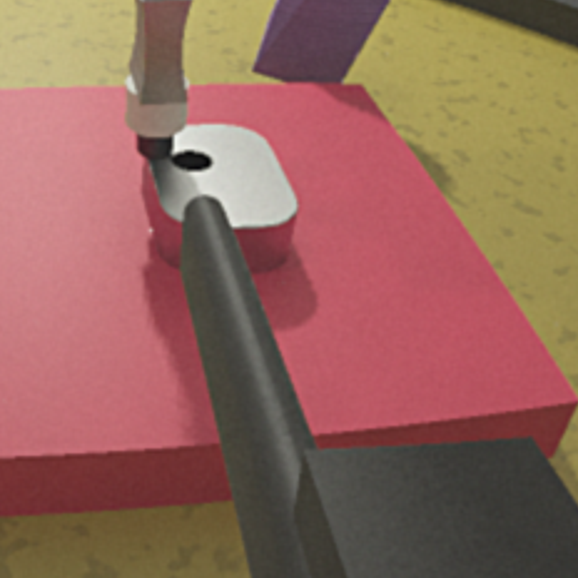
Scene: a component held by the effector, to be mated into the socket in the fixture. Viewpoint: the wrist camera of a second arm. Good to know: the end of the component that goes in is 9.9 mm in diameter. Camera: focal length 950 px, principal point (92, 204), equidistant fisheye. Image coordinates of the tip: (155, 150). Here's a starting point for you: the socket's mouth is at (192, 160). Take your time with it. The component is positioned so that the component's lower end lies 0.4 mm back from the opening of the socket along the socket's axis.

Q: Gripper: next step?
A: Tilt the component's tail end 2.9° away from the camera, pivoting on its tip. Shift the component 10 mm right and 3 mm toward the camera. Then guide it straight in.
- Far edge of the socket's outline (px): (192, 150)
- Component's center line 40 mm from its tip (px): (159, 9)
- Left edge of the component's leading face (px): (137, 148)
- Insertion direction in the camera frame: [-0.03, 0.83, 0.56]
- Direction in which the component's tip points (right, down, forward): [0.01, 0.80, 0.59]
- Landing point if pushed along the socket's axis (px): (155, 151)
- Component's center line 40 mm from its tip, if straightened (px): (165, 6)
